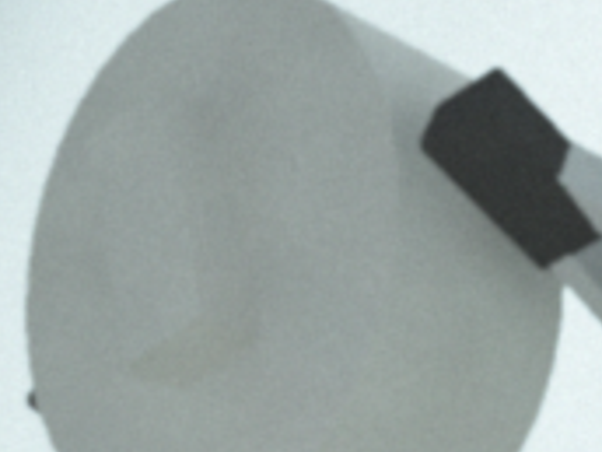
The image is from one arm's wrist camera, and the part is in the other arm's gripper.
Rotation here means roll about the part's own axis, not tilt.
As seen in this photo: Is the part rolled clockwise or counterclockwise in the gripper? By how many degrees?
Counterclockwise, 5°
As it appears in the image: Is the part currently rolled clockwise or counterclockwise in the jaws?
Counterclockwise
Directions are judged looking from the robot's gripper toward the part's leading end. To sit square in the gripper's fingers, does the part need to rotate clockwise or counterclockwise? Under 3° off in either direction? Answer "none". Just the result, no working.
Counterclockwise
